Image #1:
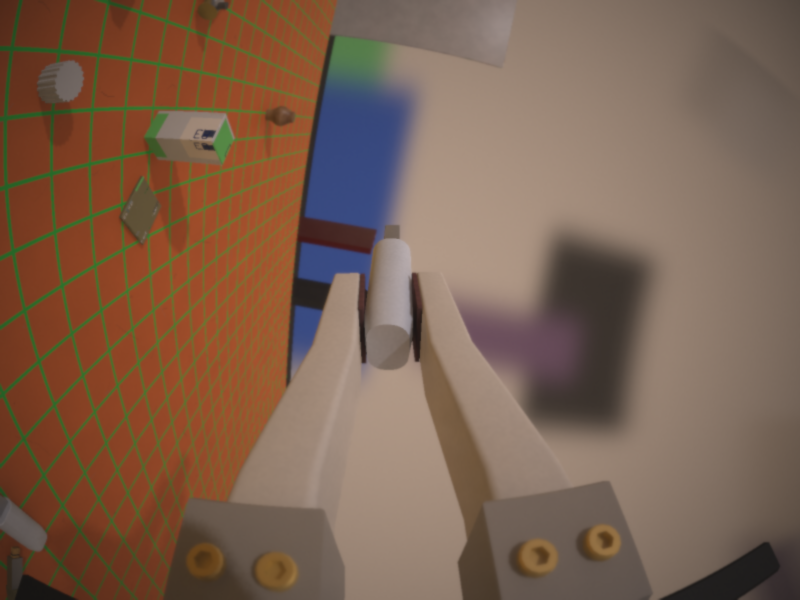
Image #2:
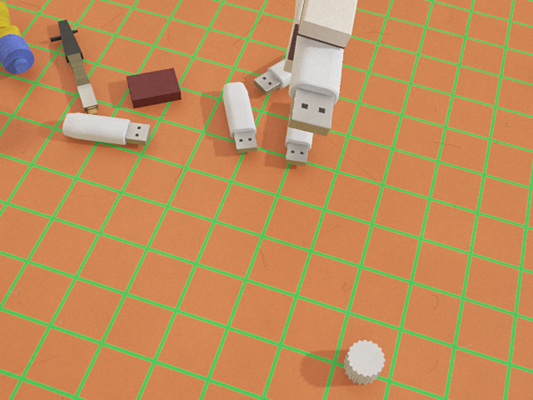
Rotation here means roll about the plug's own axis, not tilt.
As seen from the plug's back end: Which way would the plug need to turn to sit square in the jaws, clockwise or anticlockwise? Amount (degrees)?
0°

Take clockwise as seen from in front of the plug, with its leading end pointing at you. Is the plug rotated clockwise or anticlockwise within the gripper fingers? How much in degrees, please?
0°
